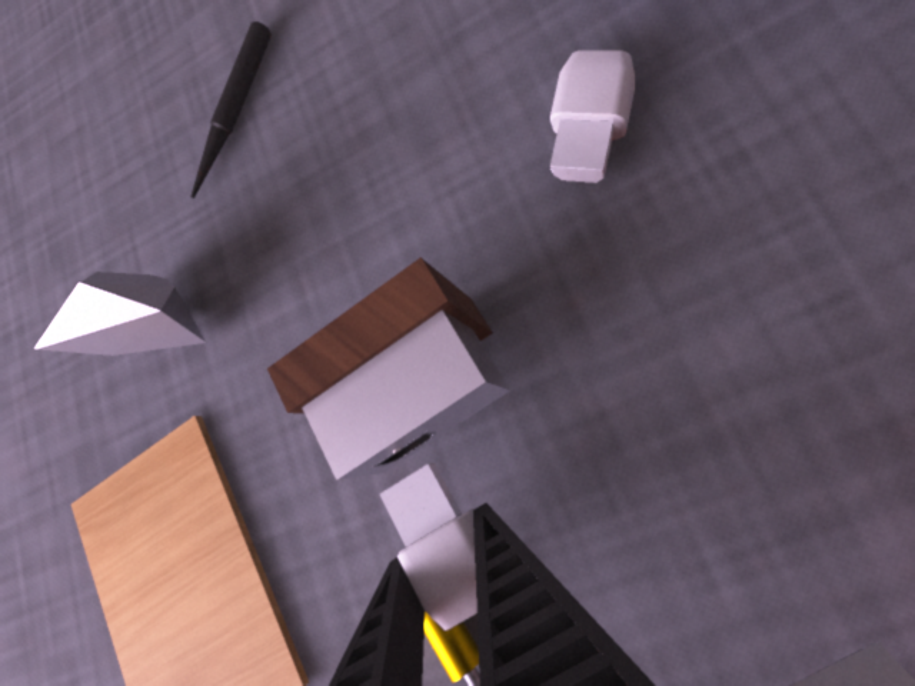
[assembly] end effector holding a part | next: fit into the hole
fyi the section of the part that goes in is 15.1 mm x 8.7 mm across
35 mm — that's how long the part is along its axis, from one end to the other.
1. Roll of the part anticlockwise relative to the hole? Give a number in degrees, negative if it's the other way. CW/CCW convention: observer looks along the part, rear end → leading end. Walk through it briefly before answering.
Across its leading end, its midline runs from (386, 492) to (433, 462)
Matched to the hole, that would run from (386, 492) to (432, 462)
So it's rolled about 2° clockwise
Answer: -2
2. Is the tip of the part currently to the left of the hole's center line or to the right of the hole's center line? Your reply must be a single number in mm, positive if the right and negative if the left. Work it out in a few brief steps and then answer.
Leading end at (409, 477), hole at (407, 449)
Gap along the axis ≈ 6.6 mm
Pushed straight in, it lands at (397, 455)
Its miss has a component of 11.8 px to the left
Scale that way ≈ 3.85 px/mm
Offset = 11.8 / 3.85 = 3.1 mm
Answer: -3.1
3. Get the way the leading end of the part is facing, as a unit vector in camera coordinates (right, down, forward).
[-0.49, -0.82, 0.29]
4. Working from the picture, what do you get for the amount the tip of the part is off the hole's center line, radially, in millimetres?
3.1
